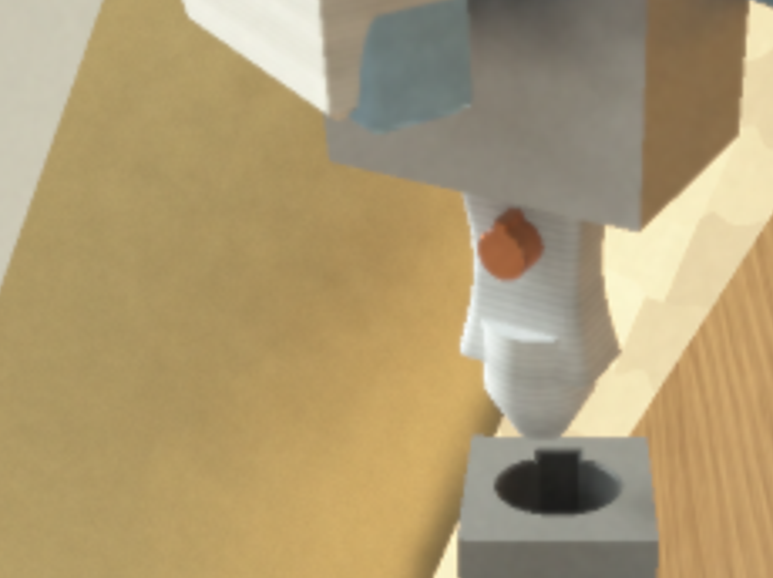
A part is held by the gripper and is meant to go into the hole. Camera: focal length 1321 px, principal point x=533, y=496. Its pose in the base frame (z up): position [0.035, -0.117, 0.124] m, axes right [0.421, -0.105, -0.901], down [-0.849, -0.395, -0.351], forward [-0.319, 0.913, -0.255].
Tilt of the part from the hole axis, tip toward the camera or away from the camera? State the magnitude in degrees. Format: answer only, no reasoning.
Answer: 10° away
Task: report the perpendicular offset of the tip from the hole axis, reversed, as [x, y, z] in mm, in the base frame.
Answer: [0.5, 0.2, -1.1]
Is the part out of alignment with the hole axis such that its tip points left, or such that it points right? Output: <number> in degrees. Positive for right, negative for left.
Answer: +1
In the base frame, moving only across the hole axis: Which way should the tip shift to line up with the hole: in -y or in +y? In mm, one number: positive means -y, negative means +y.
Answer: 0
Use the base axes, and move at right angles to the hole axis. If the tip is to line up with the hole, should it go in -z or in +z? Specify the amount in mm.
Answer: 1 mm -z
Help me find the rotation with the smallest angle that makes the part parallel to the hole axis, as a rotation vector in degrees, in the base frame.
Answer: [-4, 2, 9]
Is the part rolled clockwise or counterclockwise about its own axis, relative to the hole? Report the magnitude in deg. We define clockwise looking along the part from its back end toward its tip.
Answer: 28° clockwise
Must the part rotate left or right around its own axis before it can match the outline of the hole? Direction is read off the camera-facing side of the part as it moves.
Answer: Right
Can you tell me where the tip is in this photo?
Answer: x=541, y=425
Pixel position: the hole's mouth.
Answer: x=558, y=484
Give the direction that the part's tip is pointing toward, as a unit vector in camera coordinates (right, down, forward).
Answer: [0.02, 0.78, 0.62]
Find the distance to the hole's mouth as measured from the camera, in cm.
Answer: 9.5 cm
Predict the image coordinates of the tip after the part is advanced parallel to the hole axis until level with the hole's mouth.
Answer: x=542, y=487
